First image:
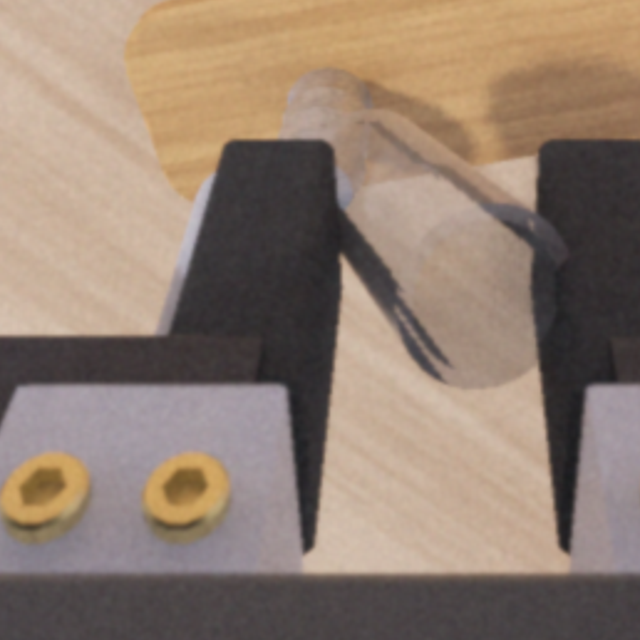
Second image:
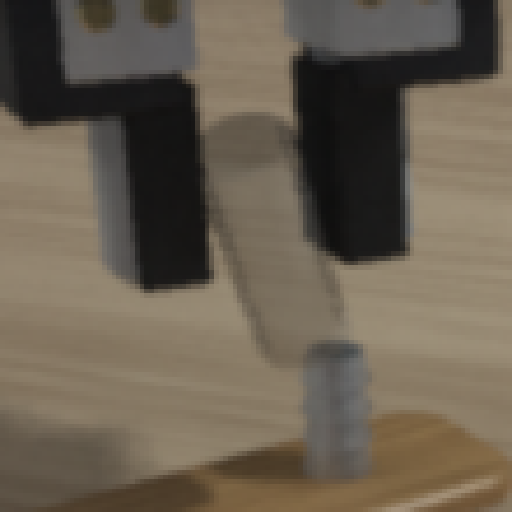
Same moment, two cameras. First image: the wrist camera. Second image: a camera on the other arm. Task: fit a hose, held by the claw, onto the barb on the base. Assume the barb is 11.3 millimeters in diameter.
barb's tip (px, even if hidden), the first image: (313, 191)
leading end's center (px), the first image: (368, 173)
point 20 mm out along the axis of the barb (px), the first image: (291, 309)
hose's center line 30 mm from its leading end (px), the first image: (458, 266)
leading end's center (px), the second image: (304, 336)
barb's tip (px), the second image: (335, 350)
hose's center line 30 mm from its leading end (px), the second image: (253, 183)
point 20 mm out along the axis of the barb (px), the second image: (331, 226)
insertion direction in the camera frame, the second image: [0.01, 0.90, 0.43]
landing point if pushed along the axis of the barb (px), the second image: (305, 371)
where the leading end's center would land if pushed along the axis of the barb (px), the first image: (371, 145)
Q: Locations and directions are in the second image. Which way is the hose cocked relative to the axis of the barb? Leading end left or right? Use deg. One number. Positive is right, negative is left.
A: 11.5
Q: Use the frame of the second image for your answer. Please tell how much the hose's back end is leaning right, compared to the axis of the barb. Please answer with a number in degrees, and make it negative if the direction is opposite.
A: -11.5
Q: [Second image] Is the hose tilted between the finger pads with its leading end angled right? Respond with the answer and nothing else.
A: yes
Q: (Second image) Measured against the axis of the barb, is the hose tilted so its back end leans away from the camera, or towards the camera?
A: towards
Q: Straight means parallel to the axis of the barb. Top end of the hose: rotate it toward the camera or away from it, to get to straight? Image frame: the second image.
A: Away
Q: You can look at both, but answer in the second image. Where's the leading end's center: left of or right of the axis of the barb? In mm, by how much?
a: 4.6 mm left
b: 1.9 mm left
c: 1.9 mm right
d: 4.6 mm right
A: a
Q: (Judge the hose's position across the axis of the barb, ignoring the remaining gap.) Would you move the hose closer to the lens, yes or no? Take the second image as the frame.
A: No
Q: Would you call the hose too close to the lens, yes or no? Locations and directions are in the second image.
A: Yes
